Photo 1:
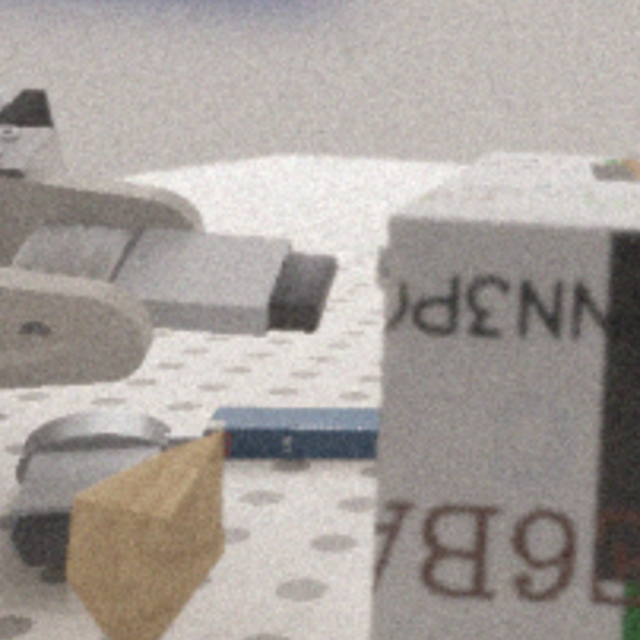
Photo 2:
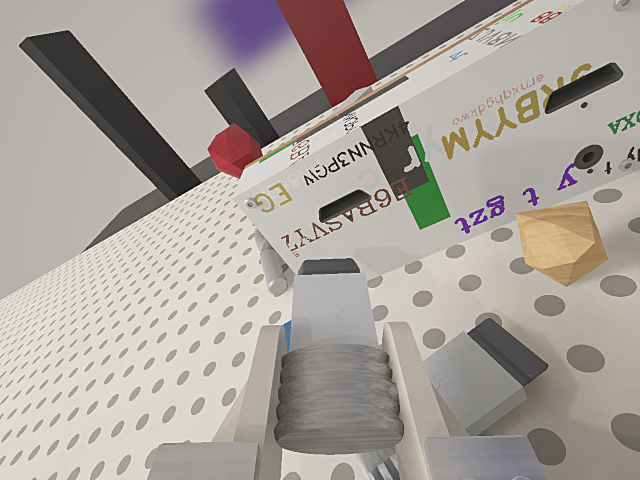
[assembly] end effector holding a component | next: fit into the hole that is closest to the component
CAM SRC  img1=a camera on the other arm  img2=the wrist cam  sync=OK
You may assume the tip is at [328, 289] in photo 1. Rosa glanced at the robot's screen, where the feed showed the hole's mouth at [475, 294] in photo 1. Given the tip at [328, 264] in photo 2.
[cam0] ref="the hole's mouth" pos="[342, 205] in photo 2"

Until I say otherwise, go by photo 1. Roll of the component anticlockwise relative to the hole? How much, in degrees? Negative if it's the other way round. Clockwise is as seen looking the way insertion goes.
-28.0
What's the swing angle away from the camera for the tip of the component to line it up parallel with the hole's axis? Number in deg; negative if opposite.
-1.6
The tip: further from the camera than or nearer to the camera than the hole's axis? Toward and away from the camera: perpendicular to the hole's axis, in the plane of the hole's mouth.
Further
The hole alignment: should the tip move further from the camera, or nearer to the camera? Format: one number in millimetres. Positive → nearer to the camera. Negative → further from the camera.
+9.2
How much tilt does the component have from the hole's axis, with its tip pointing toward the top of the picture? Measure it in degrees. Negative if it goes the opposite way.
-1.2
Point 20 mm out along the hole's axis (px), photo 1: [370, 288]
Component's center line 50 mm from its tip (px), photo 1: [73, 271]
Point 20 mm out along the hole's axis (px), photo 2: [346, 233]
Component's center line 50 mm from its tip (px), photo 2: [337, 401]
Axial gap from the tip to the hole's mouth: 30.0 mm
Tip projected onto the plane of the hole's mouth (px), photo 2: [326, 218]
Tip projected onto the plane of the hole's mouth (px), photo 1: [478, 297]
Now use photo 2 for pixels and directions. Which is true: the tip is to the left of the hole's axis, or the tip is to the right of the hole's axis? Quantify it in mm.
Left, 7.3 mm
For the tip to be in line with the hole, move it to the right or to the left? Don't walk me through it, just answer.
Right
